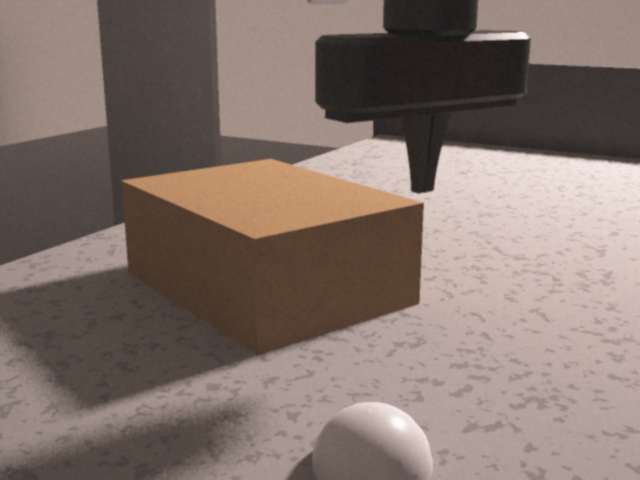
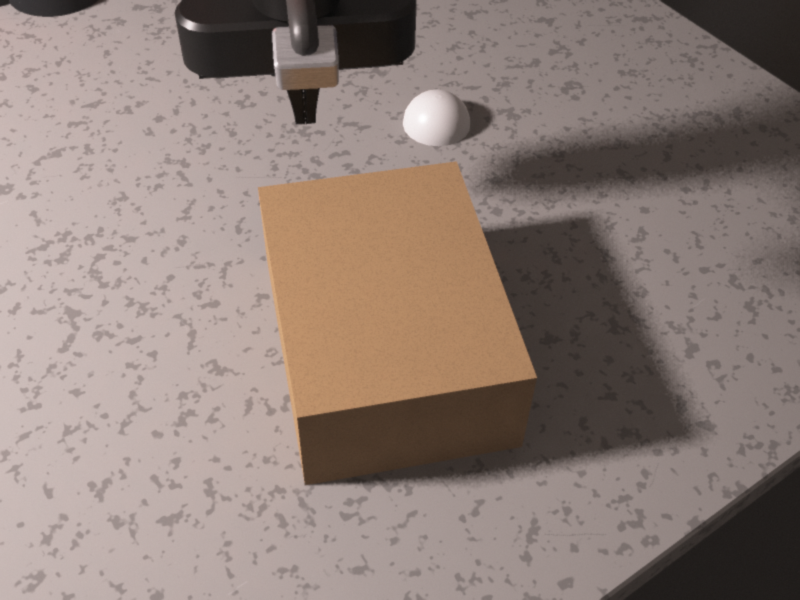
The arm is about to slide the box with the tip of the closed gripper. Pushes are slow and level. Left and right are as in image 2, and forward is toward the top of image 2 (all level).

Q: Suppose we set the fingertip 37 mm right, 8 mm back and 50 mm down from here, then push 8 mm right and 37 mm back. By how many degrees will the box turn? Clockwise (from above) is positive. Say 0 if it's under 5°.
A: 0
